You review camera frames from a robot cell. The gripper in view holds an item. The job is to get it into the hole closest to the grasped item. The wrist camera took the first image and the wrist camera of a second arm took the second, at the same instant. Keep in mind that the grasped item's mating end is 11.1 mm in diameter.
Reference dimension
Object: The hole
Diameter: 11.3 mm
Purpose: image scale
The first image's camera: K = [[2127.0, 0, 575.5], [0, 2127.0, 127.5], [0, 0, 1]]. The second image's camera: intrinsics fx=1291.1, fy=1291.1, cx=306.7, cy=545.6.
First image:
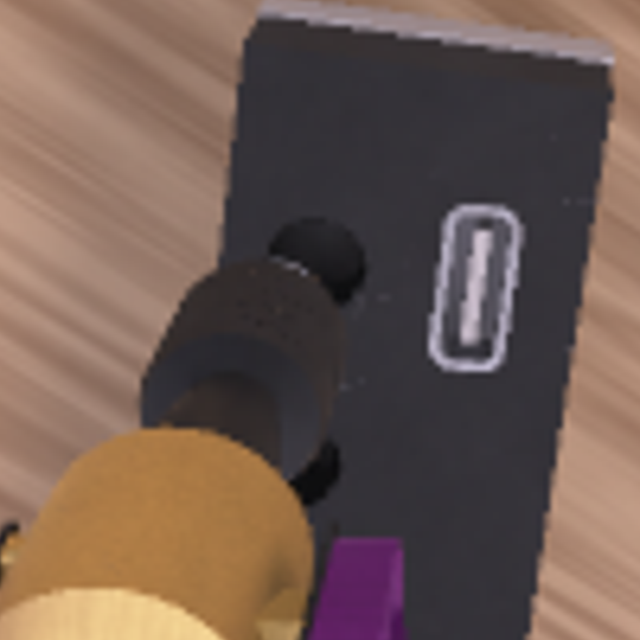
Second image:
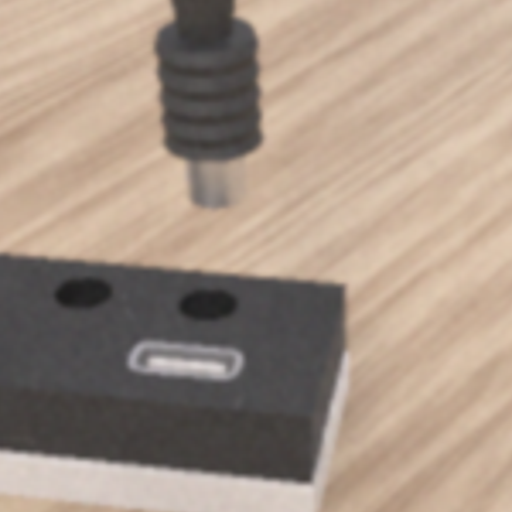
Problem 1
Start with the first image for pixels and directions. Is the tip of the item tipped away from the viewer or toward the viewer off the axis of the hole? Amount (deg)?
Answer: toward, 1 degree
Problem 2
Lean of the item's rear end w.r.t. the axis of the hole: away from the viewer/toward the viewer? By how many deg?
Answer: away, 1 degree
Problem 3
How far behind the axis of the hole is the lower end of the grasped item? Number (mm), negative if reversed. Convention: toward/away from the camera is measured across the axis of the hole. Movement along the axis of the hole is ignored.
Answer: -1.9
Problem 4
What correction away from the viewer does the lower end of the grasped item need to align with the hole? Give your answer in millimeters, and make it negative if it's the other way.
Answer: 1.9
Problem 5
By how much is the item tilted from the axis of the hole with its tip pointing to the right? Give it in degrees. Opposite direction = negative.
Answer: 1
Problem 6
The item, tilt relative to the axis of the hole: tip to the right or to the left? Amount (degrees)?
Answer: right, 1 degree
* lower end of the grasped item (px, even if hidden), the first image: (274, 307)
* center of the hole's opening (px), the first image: (315, 267)
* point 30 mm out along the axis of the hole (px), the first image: (285, 359)
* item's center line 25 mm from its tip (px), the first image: (237, 399)
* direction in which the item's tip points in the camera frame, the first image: [0.00, -0.26, 0.96]
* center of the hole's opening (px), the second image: (208, 303)
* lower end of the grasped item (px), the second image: (217, 194)
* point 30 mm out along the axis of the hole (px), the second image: (198, 157)
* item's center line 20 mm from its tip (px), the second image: (209, 86)
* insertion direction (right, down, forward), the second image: [0.00, 0.72, 0.70]
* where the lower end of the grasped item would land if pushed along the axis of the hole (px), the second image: (223, 297)
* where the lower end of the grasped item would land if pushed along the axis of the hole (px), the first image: (297, 244)
